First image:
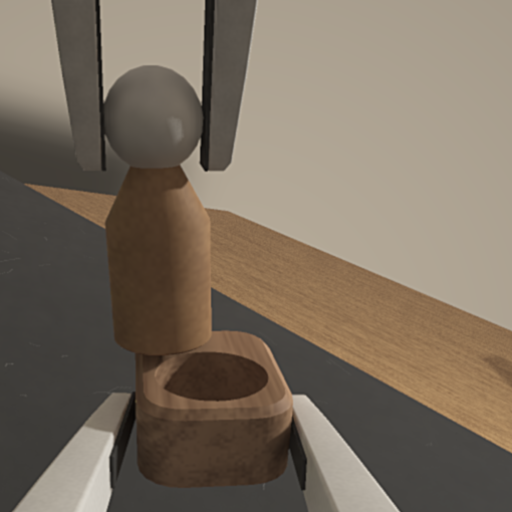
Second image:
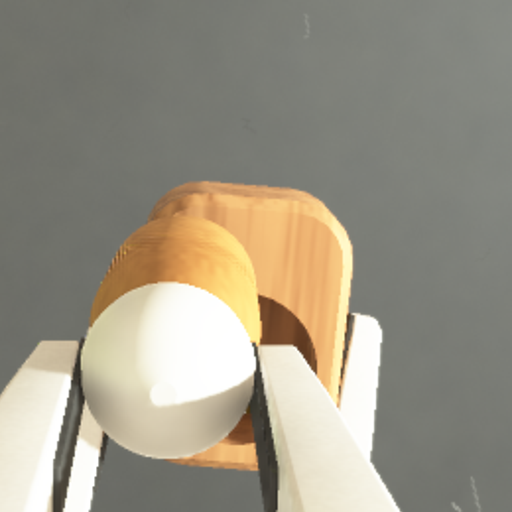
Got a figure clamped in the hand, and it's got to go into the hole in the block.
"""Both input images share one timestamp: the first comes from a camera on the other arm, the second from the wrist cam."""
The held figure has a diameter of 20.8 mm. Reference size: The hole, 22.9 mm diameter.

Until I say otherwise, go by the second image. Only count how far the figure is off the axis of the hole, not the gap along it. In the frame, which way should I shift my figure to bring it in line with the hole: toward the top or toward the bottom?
bottom
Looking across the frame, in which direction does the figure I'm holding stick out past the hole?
To the left.
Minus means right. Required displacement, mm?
-8 mm
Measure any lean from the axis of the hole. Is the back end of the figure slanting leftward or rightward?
It slants leftward.
